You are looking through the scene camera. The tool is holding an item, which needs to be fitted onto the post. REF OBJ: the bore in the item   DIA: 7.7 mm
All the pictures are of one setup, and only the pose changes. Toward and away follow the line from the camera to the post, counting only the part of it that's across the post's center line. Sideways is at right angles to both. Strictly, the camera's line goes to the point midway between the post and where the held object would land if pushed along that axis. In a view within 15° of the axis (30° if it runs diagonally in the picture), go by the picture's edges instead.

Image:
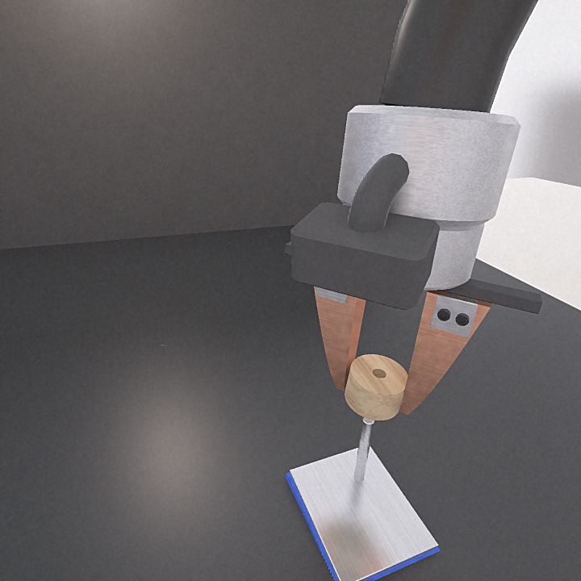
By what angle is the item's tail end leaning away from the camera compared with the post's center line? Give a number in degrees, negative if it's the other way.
-1.1
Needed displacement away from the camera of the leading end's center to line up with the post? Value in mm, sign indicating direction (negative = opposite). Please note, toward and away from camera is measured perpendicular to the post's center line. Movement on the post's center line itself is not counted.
-1
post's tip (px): [368, 419]

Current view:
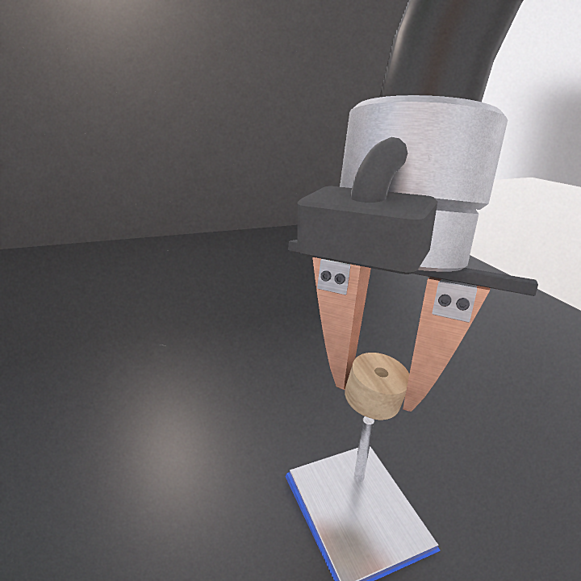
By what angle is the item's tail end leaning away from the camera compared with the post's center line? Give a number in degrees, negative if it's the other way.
-1.1
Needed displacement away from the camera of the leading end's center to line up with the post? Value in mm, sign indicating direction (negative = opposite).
0
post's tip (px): [368, 419]

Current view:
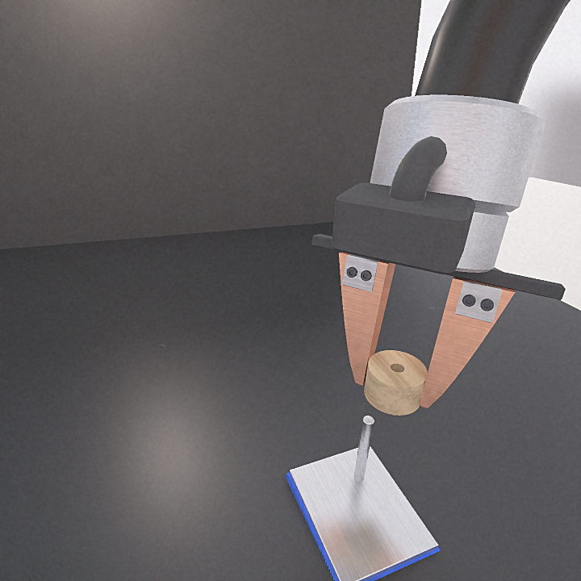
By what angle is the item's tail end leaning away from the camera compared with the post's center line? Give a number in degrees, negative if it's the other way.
+0.2
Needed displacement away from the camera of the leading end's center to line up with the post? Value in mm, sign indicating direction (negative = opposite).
-6
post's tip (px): [368, 419]

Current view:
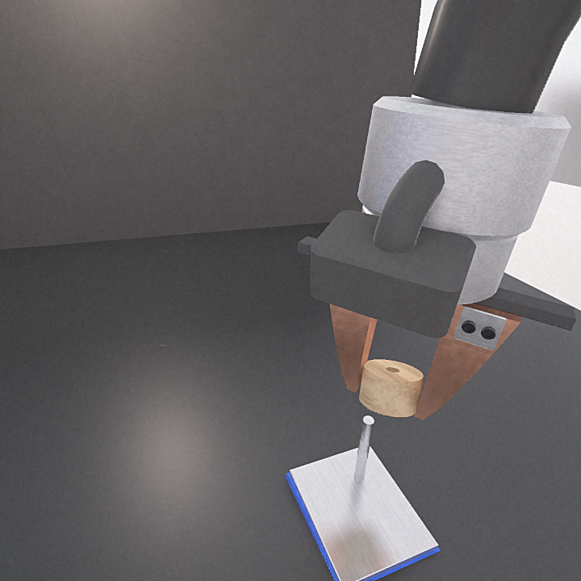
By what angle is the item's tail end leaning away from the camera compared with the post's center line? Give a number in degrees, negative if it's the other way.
+19.3
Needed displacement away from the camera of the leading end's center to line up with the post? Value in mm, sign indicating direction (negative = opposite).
+3
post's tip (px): [368, 419]

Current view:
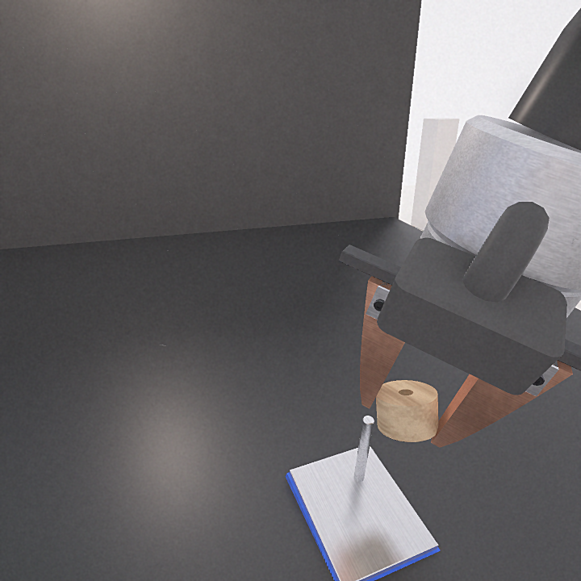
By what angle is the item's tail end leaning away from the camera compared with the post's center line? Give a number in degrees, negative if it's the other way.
+15.6
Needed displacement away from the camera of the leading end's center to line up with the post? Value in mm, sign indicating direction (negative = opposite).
+9
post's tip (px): [368, 419]

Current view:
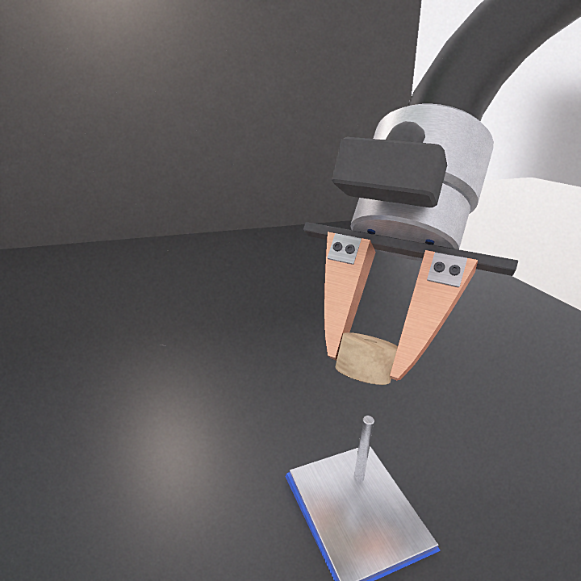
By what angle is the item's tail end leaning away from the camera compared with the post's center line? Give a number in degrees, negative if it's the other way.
+25.6
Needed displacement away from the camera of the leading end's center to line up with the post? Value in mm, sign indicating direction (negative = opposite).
-5
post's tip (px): [368, 419]

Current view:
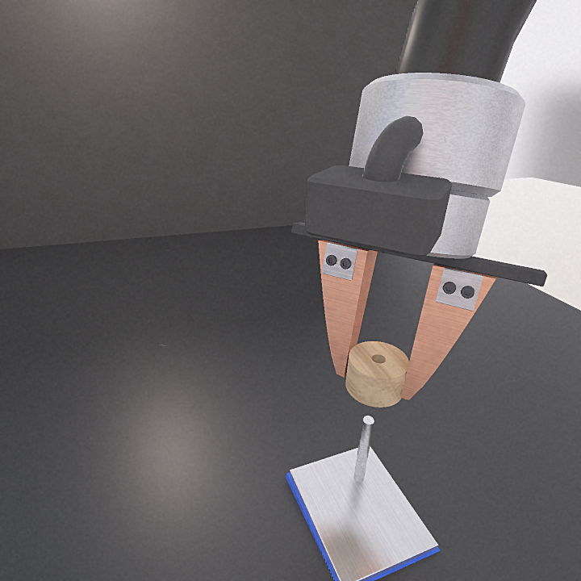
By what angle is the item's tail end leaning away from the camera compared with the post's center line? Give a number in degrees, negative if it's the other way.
0.0
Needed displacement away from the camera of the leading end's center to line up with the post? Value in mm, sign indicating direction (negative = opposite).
0
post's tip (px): [368, 419]

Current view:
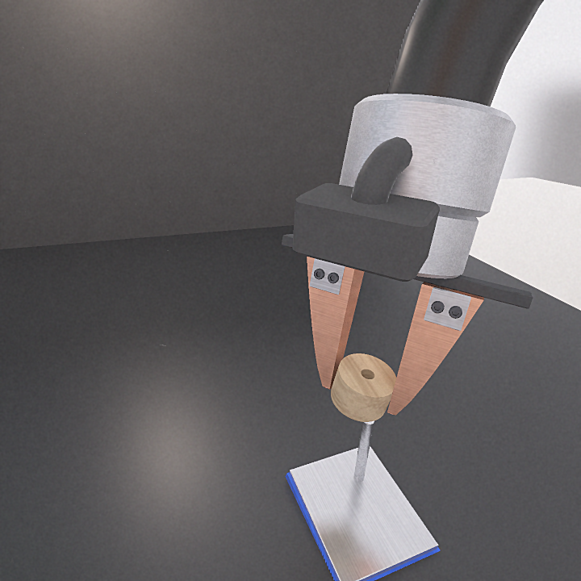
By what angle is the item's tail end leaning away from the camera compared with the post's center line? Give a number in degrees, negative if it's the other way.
-2.4
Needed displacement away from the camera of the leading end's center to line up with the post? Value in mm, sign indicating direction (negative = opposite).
+4
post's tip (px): [368, 419]
